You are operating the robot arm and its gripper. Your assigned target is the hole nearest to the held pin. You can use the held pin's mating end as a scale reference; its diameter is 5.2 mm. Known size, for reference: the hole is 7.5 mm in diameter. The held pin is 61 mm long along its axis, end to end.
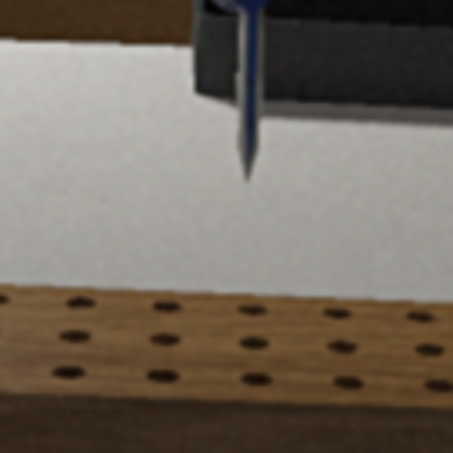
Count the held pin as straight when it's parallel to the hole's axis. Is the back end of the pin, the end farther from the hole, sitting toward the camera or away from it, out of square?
Away from it

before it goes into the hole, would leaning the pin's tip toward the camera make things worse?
yes

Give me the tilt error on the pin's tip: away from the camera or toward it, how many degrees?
Toward the camera, 10.7°

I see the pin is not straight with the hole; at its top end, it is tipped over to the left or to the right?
It is tipped to the left.

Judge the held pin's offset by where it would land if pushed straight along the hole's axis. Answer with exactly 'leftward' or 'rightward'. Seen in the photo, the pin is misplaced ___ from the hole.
leftward
